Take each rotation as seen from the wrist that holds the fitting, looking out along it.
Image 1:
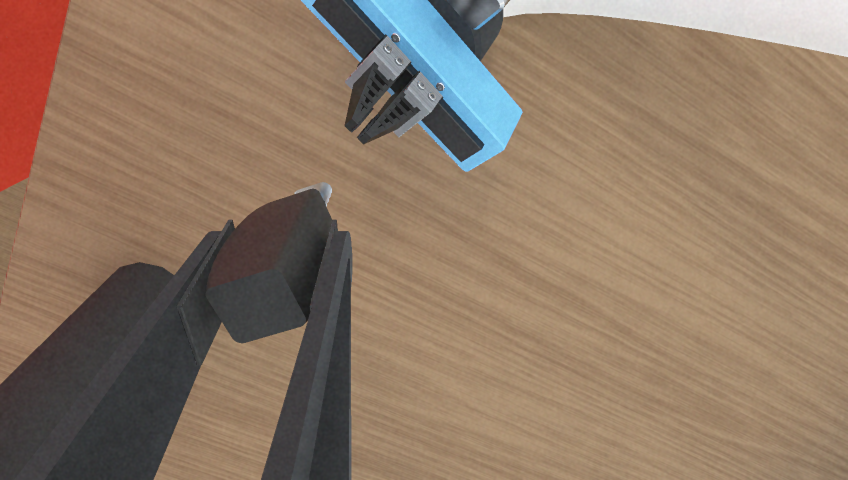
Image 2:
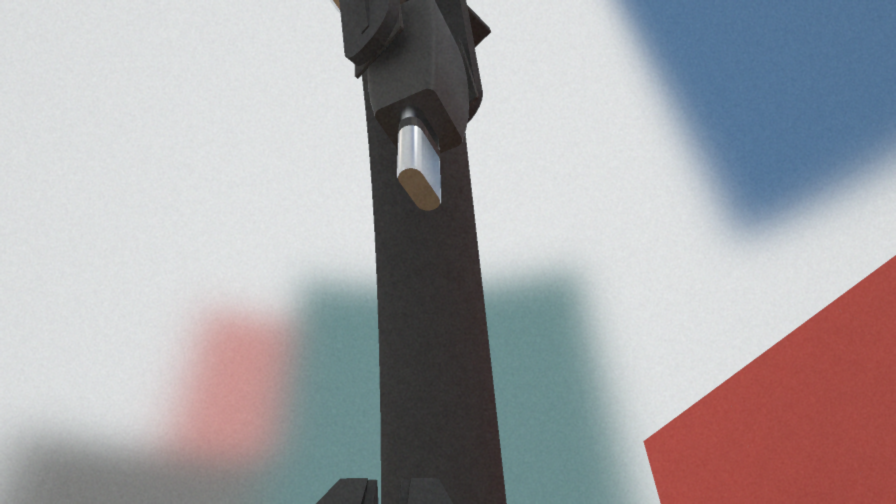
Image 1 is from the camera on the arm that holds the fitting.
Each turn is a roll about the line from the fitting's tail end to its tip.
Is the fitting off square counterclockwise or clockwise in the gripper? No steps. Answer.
counterclockwise
